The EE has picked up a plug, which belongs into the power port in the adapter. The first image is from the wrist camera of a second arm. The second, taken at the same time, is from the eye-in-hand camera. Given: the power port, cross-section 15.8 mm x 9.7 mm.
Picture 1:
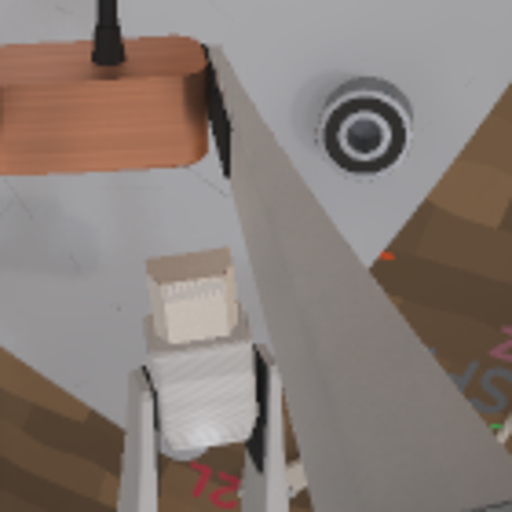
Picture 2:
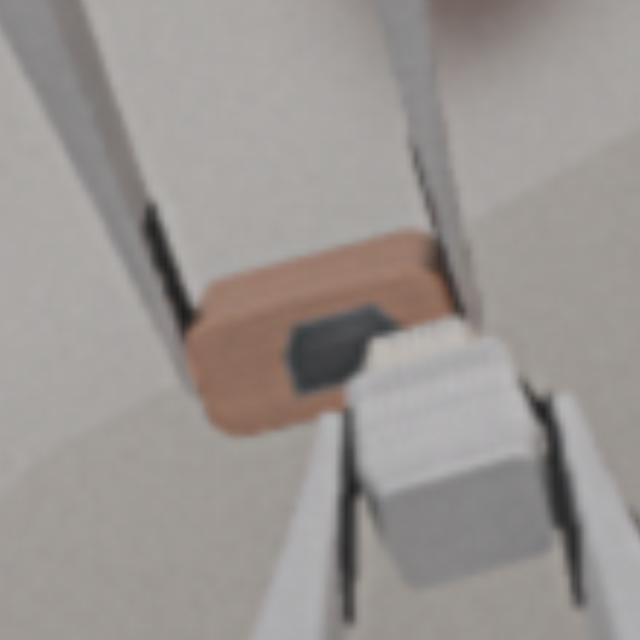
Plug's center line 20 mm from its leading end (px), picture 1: x=199, y=351
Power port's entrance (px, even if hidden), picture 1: x=113, y=149
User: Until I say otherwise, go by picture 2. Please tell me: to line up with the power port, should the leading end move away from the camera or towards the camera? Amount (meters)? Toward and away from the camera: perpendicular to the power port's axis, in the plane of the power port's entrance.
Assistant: 0.008 m away
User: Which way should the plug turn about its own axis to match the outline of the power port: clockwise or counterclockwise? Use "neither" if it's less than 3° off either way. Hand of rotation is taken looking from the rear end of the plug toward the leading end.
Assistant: neither
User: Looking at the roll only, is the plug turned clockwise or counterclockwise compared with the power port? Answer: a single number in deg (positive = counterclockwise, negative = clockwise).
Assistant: 0
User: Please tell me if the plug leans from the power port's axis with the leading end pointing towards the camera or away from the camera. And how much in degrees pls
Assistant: 0°
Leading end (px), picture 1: x=189, y=266
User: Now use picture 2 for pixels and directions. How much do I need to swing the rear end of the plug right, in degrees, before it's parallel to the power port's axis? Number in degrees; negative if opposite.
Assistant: -5
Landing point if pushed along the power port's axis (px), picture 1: x=188, y=158
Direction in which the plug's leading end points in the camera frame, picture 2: [-0.10, -0.26, 0.96]
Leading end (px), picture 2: x=423, y=359
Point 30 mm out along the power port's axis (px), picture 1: x=120, y=293
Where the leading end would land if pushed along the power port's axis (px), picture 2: x=420, y=292
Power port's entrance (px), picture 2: x=344, y=348
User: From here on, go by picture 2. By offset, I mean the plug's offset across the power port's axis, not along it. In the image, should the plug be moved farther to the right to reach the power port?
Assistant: No
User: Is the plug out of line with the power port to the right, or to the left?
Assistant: right
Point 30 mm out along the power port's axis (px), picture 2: x=337, y=451
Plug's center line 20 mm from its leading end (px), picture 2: x=443, y=433
